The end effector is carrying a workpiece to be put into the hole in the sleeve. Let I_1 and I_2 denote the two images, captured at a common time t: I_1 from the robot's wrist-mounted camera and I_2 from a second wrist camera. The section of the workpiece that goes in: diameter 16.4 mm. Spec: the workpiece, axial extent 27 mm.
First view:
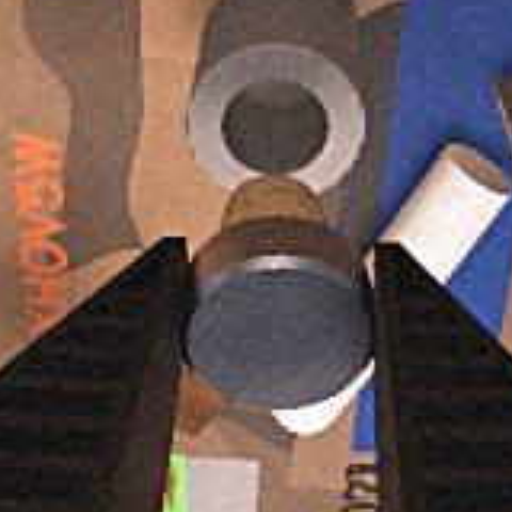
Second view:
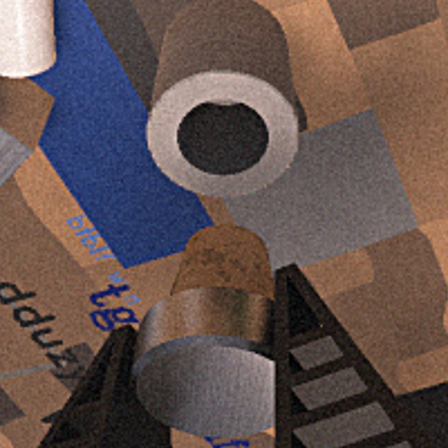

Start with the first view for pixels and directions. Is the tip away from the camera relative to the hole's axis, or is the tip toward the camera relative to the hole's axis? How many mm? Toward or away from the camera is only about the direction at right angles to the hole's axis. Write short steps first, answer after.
The first view: tip at (272, 215), hole at (275, 128)
The second view: tip at (226, 255), hole at (222, 138)
Let g be the gap along the axis, d the offset away from the first view's camera, and s the offset to the right in the first view
s ≈ -0.1 mm
In the first view it looks 11.8 mm out along the axis: 0.45 g + 0.89 d = 11.8
In the second view it looks 18.4 mm out along the axis: 0.56 g - 0.74 d + 0.38 s = 18.4
Solving: g = 30.2 mm, d = -2.0 mm
Answer: Toward, 2.0 mm
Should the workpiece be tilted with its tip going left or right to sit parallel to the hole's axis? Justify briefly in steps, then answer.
Tip at (272, 215)
20 mm back along its center line: (277, 304)
If it were straight, that would be at (270, 303)
The difference has a component of 6.4 px right
At about 8.41 px/mm, that's 6.4 / 8.41 = 0.8 mm
Its tail end leans asin(0.8 / 20) = 2° that way, so its tip points left
Answer: Right
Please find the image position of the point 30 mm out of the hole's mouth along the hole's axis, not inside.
(273, 227)
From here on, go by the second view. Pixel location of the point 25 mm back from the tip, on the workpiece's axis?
(217, 381)
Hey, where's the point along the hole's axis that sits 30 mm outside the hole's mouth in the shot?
(220, 245)
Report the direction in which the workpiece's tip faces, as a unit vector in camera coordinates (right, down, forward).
[0.05, -0.46, 0.89]
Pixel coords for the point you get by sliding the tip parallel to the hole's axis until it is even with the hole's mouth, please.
(228, 146)
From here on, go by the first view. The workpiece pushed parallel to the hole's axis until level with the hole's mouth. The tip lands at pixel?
(274, 116)
